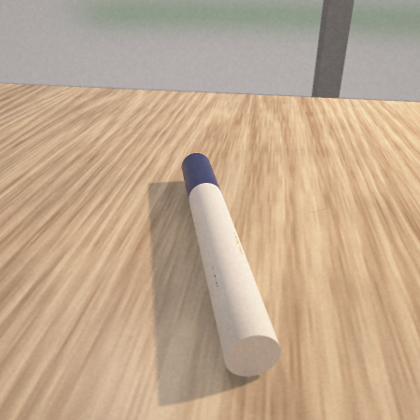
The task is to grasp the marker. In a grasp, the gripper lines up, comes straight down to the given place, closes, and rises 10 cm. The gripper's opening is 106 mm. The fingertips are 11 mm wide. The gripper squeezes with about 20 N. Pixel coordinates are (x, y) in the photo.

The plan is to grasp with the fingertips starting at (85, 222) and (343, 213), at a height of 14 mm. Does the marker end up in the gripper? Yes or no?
No
